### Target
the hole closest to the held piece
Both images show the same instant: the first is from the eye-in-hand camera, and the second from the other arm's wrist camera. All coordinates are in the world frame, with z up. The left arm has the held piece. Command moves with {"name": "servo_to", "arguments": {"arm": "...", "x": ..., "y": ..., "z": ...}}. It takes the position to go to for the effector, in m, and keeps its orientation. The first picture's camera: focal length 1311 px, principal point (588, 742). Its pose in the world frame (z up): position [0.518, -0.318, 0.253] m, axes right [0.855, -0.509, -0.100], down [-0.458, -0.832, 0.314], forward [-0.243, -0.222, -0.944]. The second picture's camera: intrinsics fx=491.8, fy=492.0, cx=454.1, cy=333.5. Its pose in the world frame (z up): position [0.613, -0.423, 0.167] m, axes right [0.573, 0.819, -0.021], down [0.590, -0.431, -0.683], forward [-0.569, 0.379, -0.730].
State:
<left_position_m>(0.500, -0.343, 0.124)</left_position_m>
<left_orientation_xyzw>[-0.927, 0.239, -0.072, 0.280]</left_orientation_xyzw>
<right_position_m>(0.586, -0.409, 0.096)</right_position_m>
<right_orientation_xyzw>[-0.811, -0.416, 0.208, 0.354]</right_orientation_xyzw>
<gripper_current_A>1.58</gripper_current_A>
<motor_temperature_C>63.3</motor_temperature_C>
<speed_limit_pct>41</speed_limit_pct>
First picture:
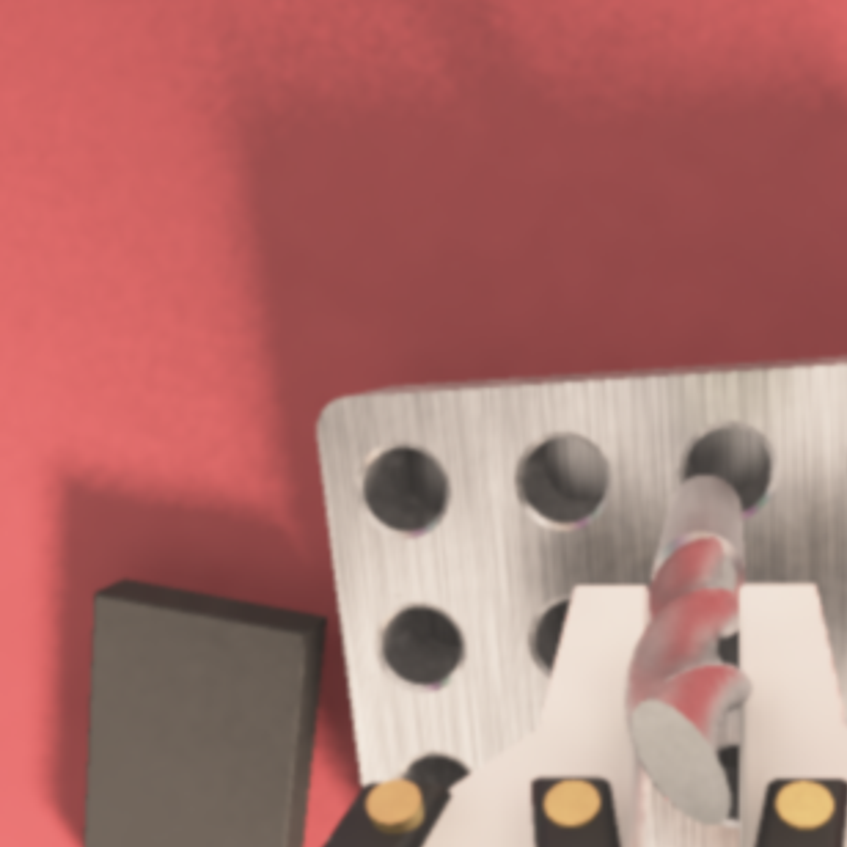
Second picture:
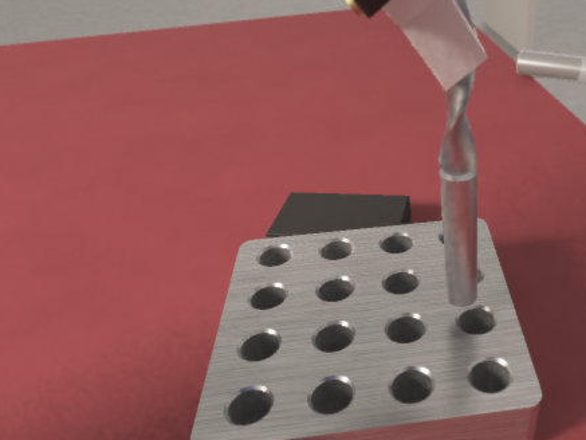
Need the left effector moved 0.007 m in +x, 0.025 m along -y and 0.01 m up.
{"name": "servo_to", "arguments": {"arm": "left", "x": 0.507, "y": -0.368, "z": 0.134}}
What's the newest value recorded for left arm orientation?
[-0.927, 0.239, -0.072, 0.280]
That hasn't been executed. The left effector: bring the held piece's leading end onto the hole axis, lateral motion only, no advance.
{"name": "servo_to", "arguments": {"arm": "left", "x": 0.506, "y": -0.340, "z": 0.124}}
